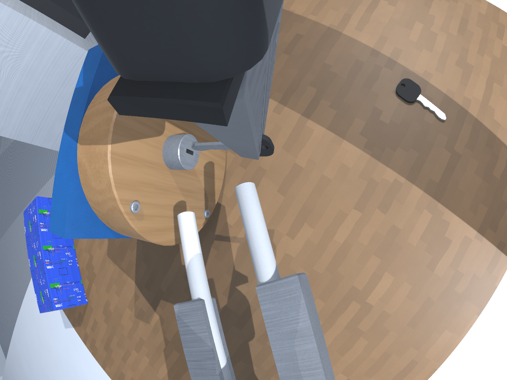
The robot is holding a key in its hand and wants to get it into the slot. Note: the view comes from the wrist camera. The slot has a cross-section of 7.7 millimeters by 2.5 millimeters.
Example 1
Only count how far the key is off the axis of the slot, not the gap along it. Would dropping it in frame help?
Yes
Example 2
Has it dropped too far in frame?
No
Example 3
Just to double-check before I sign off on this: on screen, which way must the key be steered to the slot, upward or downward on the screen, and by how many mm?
Downward, 2.7 mm
